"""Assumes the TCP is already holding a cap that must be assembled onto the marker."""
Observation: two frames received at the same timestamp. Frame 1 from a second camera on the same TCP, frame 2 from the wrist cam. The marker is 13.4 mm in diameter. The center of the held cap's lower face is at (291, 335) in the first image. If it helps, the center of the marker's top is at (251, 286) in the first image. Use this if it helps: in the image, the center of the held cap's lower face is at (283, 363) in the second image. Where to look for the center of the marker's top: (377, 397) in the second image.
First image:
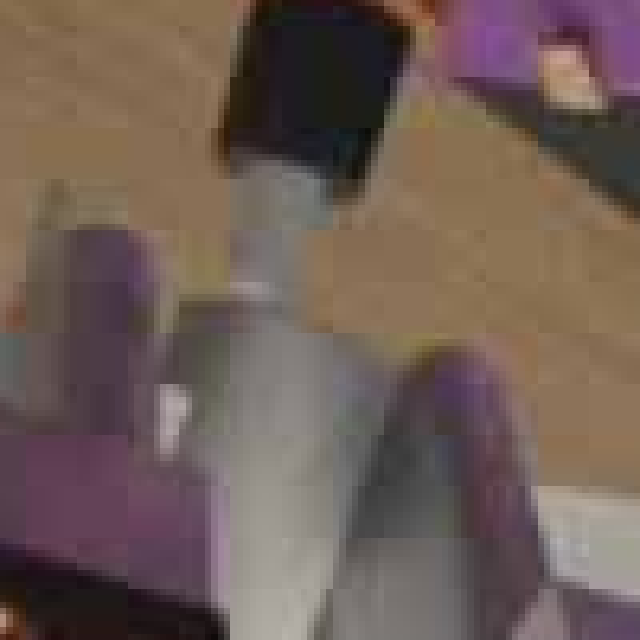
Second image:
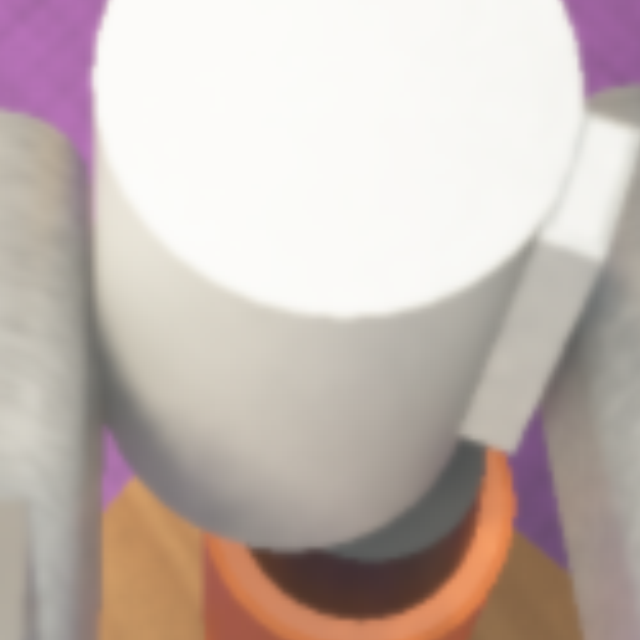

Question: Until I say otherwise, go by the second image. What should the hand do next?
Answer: Swing the cap's back end 2 deg left and 2 deg down in the image, pivoting on its leading end. Move the cap 0.45 cm right and 0.11 cm down in the image. Then guide it straight on.
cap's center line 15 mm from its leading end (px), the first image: (224, 519)
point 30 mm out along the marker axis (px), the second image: (414, 213)
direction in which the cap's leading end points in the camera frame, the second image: [-0.01, 0.44, 0.90]
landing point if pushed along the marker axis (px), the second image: (282, 375)
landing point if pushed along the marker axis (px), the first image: (299, 307)
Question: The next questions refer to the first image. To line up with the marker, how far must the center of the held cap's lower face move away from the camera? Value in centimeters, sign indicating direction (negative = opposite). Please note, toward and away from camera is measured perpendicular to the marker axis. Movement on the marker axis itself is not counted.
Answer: -0.24
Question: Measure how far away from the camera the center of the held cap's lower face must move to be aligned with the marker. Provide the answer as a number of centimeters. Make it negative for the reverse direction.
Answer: -0.24
